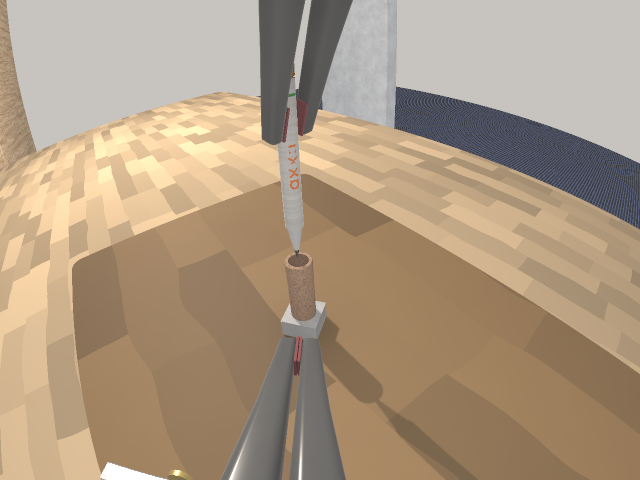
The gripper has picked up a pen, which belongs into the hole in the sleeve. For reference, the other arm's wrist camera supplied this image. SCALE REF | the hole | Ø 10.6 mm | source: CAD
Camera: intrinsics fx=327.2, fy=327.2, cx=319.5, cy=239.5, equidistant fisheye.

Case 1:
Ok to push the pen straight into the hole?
Yes. It's lined up and straight, so slide it straight in.
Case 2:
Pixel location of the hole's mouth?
x=298, y=260
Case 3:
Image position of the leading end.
x=297, y=256
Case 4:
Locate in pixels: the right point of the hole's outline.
x=308, y=259
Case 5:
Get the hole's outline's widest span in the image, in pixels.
21 px
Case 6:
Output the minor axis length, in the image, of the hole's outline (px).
13 px
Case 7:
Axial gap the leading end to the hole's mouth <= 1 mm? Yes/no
no
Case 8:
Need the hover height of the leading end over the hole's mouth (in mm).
3 mm
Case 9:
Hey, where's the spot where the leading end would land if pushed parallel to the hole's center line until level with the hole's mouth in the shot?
x=297, y=261
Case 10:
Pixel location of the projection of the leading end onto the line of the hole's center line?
x=297, y=255
